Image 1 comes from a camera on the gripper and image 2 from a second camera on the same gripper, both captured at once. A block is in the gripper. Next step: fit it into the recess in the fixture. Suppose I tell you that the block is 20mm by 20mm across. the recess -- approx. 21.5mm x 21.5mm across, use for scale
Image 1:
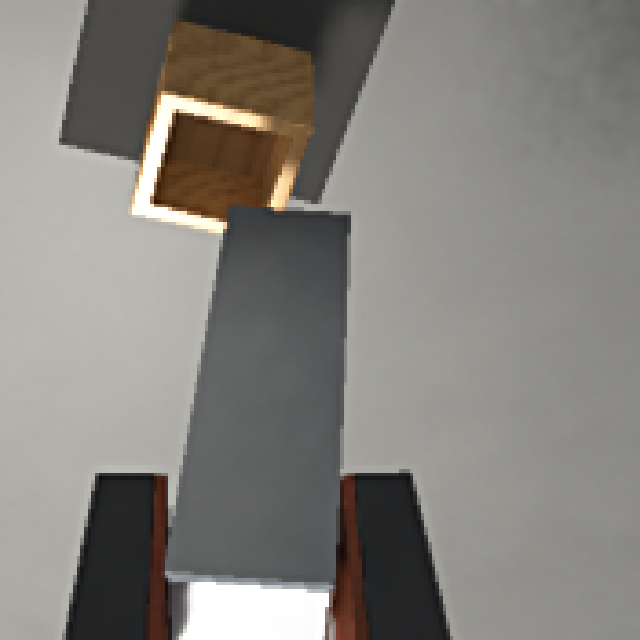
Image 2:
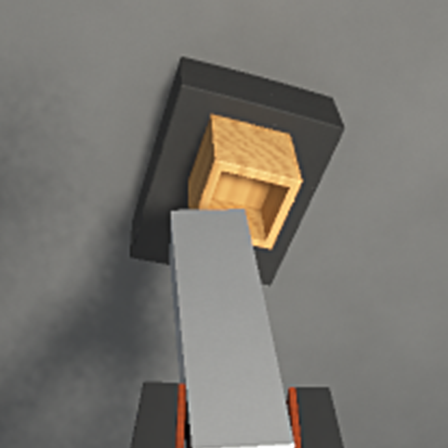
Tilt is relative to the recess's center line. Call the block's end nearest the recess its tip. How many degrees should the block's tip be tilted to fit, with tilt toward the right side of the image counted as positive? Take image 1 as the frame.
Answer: -3°
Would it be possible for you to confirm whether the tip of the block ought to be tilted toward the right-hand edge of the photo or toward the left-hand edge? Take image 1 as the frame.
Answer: It ought to be tilted toward the left-hand edge.
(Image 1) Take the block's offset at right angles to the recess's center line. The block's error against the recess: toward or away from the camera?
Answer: Away
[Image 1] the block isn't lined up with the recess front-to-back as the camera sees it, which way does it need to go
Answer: forward, toward the camera
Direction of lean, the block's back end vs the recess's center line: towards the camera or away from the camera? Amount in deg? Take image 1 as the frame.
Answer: towards, 1°
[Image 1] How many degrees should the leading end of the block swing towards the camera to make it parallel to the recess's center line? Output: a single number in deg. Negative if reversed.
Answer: 1
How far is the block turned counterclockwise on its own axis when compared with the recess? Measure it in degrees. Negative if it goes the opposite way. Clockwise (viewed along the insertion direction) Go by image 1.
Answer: 14
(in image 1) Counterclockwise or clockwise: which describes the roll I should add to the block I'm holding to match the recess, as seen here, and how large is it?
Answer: Clockwise, 14°.
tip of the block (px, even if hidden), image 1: (287, 255)
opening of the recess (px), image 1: (218, 171)
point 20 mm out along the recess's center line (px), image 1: (212, 237)
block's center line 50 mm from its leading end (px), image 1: (264, 472)
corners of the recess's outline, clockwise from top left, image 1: (173, 108), (293, 137), (260, 230), (147, 205)
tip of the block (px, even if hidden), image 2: (206, 236)
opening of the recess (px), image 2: (244, 207)
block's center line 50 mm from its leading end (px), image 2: (226, 376)
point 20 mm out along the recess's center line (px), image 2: (250, 248)
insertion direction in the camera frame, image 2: [-0.05, -0.72, 0.69]
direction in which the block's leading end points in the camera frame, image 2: [-0.10, -0.73, 0.67]
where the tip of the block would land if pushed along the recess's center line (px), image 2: (203, 196)
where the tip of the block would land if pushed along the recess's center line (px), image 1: (288, 190)
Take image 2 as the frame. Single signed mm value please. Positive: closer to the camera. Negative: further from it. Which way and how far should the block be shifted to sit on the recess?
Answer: -5
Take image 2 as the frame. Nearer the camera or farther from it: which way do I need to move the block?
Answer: Farther from it.
